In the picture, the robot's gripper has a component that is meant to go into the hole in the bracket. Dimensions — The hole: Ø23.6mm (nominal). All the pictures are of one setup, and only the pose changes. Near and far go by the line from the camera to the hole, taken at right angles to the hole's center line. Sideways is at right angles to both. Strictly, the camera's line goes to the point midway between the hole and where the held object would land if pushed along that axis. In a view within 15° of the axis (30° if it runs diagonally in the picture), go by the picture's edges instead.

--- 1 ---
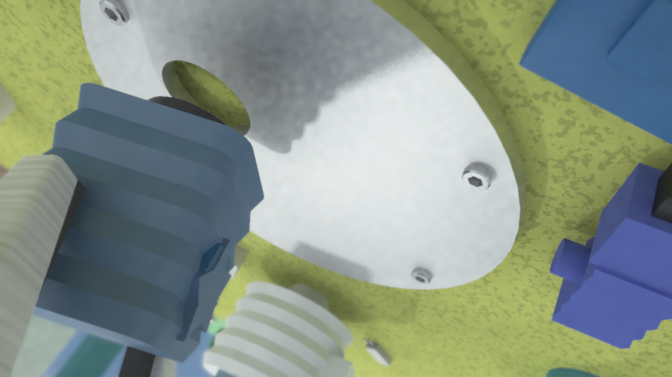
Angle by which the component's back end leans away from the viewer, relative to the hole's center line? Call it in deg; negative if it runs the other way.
+0.9

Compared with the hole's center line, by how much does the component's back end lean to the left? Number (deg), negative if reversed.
-10.2
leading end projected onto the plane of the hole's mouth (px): (213, 103)

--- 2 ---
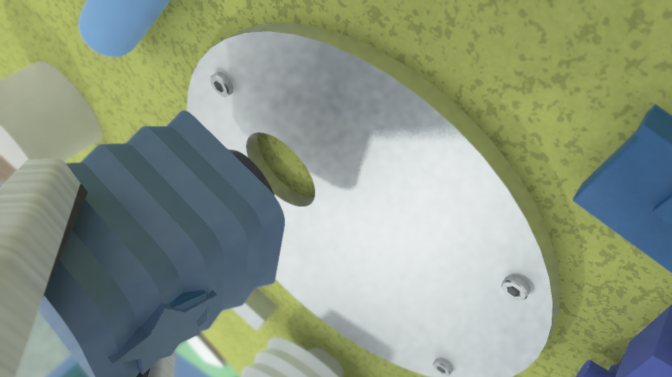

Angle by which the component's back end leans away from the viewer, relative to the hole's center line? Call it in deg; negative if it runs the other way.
+0.1

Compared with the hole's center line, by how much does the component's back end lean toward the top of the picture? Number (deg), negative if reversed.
+9.9
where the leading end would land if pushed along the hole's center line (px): (284, 161)

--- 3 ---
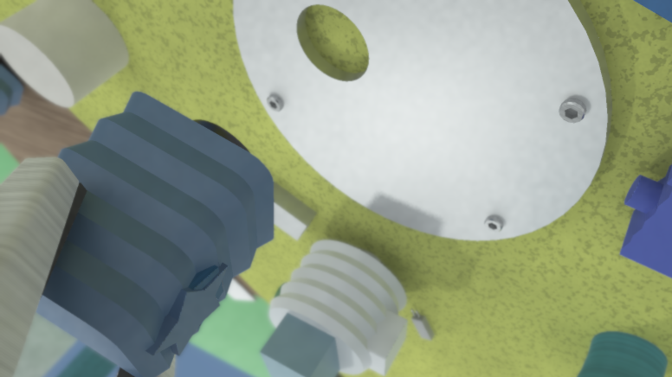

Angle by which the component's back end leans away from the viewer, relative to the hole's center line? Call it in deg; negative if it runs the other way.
0.0

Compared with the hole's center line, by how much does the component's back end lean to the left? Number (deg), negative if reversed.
0.0
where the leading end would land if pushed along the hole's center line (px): (327, 52)
